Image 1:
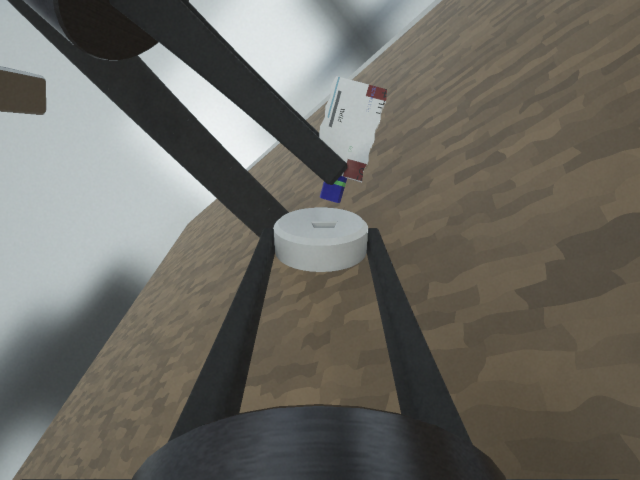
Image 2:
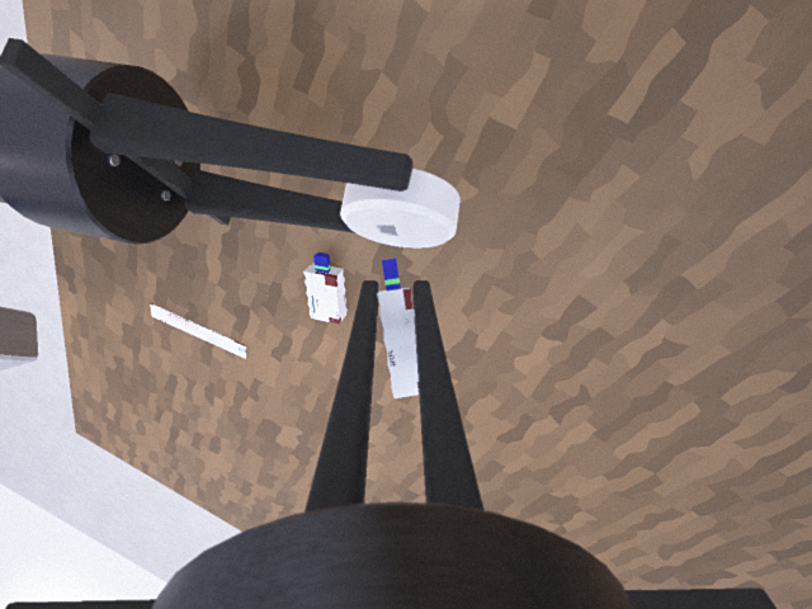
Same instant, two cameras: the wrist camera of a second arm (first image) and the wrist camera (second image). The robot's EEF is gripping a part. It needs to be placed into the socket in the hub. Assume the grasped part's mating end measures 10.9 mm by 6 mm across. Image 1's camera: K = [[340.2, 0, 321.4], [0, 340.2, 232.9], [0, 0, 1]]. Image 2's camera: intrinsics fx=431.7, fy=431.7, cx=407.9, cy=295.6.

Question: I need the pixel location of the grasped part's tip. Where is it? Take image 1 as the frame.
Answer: (329, 200)
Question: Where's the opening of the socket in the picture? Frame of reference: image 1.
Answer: (324, 224)
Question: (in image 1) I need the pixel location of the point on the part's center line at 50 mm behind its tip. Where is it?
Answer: (357, 99)
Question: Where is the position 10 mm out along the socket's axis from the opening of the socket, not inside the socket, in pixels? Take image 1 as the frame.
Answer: (324, 205)
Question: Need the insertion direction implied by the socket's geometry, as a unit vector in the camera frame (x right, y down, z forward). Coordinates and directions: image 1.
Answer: [0.00, 0.92, 0.40]
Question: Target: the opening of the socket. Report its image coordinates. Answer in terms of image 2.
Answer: (387, 230)
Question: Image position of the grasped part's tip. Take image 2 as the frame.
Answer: (388, 259)
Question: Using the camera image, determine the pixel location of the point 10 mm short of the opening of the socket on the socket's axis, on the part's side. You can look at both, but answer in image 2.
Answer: (383, 252)
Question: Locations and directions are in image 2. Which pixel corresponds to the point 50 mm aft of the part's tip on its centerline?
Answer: (406, 375)
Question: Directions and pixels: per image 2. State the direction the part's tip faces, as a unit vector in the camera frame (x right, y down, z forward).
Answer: [-0.15, -0.99, -0.04]
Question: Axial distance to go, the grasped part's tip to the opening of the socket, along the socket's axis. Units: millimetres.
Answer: 12.0 mm
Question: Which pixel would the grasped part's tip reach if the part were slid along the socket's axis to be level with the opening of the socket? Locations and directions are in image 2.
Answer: (393, 233)
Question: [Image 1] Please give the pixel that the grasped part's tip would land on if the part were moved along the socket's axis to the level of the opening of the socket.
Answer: (329, 223)
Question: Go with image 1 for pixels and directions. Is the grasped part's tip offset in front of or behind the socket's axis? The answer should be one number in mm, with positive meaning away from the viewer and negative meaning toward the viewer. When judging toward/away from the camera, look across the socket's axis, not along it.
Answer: 2.3
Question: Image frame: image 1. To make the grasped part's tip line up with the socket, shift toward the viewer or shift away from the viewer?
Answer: toward
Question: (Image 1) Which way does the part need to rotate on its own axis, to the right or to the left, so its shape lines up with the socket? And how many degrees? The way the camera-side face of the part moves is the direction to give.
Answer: right, 8°
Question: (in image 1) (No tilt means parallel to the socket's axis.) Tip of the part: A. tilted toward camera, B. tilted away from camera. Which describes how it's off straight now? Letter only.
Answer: A
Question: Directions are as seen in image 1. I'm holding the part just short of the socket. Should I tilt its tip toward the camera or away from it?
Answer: Away from the camera.
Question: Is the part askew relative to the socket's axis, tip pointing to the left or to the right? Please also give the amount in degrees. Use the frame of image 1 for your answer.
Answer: left, 15°
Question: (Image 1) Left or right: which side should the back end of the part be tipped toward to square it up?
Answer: Left
